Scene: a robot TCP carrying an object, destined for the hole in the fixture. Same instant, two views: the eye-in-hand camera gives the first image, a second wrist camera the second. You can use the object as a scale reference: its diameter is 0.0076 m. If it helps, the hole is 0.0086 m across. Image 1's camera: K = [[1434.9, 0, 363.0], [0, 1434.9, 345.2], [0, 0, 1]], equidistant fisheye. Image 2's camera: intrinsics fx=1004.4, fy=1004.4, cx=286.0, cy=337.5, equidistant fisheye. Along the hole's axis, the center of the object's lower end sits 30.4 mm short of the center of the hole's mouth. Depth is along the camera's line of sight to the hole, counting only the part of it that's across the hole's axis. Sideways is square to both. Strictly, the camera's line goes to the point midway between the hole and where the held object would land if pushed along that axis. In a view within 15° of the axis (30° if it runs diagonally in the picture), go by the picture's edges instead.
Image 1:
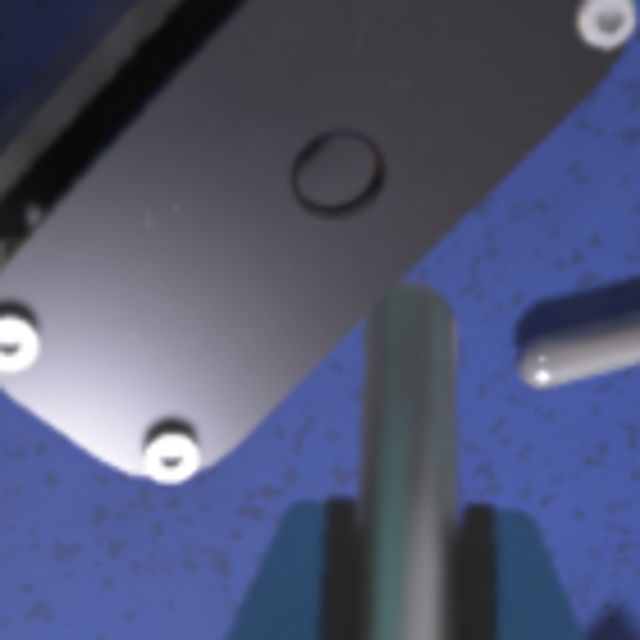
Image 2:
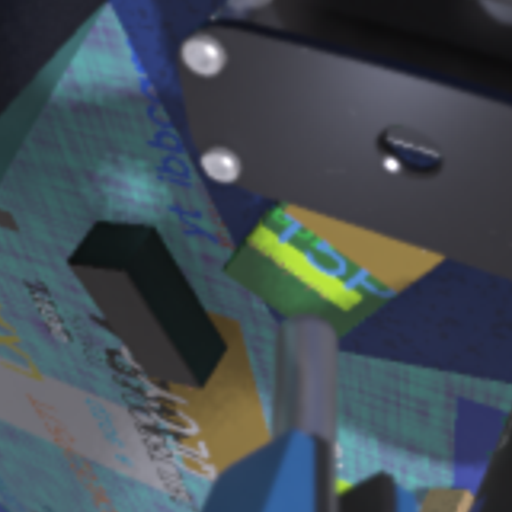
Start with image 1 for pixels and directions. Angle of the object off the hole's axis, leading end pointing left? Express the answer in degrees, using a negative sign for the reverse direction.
-21
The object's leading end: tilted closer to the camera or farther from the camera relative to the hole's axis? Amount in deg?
Closer, 14°
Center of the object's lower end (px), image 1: (410, 293)
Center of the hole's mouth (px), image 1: (338, 175)
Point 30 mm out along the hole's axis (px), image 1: (408, 306)
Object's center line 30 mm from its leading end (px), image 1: (406, 610)
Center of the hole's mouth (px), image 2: (409, 153)
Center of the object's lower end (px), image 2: (306, 320)
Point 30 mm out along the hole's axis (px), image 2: (316, 316)
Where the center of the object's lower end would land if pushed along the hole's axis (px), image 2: (401, 155)
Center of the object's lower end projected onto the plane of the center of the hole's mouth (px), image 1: (339, 162)
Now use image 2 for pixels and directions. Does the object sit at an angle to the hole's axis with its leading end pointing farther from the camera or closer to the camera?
Farther
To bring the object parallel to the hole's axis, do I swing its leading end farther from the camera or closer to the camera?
Closer
